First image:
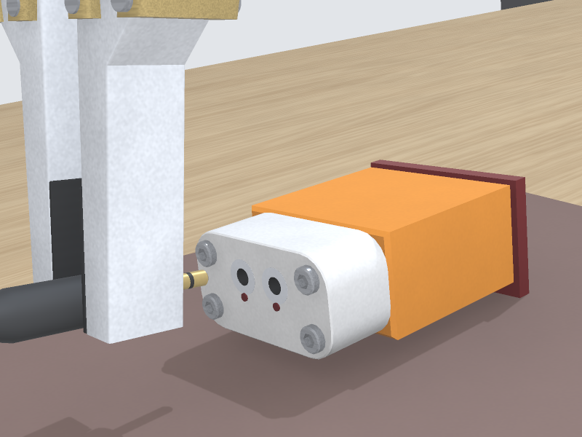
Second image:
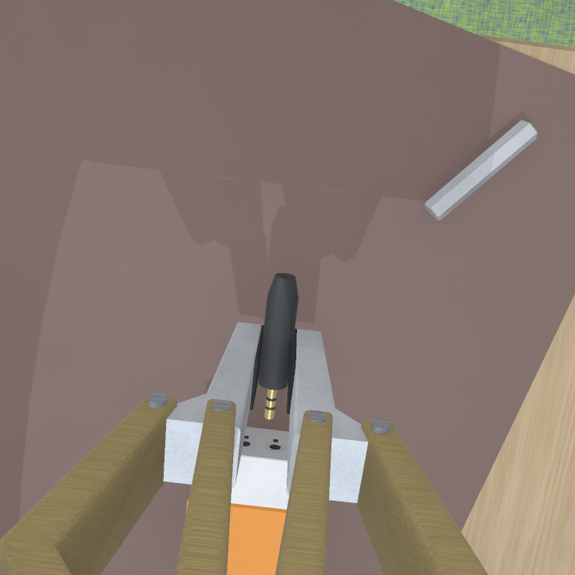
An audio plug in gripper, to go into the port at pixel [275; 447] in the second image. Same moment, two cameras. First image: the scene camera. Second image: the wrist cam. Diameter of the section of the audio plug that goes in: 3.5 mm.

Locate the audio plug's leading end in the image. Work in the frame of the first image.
(205, 277)

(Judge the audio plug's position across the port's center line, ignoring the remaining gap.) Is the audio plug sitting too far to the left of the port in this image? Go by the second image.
Yes

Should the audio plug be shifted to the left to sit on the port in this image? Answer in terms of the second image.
No

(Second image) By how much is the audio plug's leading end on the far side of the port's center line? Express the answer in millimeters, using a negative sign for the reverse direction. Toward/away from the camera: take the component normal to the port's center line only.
-4.6

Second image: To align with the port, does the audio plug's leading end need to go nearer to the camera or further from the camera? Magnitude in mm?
Further, 4.6 mm

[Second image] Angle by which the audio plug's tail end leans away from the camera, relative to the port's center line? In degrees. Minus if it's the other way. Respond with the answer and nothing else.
-8

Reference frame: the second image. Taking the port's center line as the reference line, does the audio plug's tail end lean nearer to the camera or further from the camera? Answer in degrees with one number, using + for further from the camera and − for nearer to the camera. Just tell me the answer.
-8

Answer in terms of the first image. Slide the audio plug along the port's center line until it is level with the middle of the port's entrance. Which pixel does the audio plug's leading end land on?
(250, 260)

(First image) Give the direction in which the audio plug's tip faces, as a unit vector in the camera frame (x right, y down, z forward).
[0.74, -0.12, 0.66]

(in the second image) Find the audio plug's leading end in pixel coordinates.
(268, 418)

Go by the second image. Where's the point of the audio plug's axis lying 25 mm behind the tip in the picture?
(276, 353)

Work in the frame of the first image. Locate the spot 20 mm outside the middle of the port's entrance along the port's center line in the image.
(171, 303)

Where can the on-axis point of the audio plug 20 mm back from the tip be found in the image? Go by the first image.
(126, 292)

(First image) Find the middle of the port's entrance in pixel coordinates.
(242, 277)

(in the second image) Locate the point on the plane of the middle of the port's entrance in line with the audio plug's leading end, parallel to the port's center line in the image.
(265, 451)

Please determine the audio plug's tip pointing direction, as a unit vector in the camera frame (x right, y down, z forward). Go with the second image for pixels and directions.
[-0.11, 0.95, 0.30]

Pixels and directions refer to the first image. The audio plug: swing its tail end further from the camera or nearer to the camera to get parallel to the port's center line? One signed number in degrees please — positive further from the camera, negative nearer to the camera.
+3

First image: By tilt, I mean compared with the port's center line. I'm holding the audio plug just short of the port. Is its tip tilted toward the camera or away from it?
Away from the camera.
